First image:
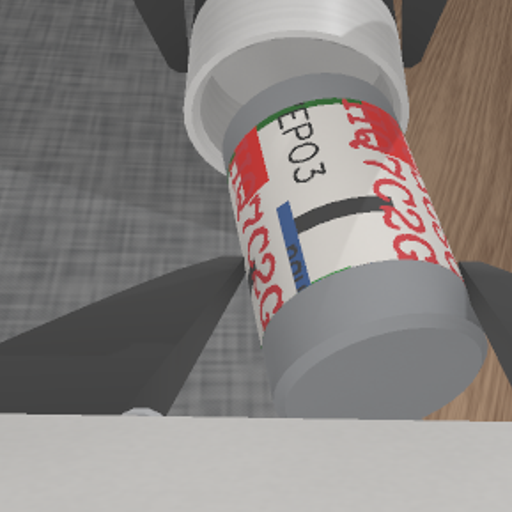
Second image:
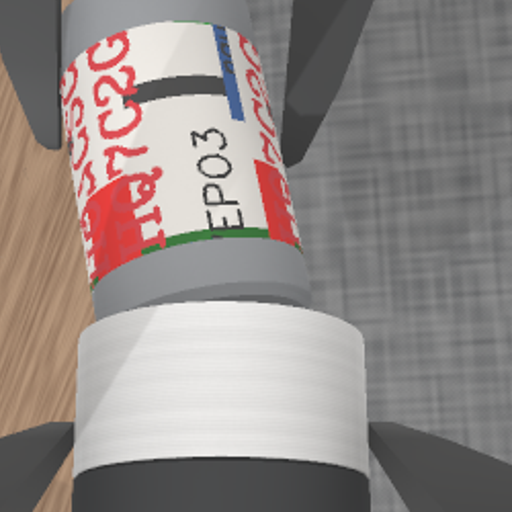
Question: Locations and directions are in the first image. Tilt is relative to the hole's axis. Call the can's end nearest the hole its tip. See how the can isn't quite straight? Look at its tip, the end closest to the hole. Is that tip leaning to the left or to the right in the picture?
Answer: Left

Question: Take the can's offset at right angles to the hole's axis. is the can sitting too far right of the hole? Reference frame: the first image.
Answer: yes

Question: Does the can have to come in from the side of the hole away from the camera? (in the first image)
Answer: Yes
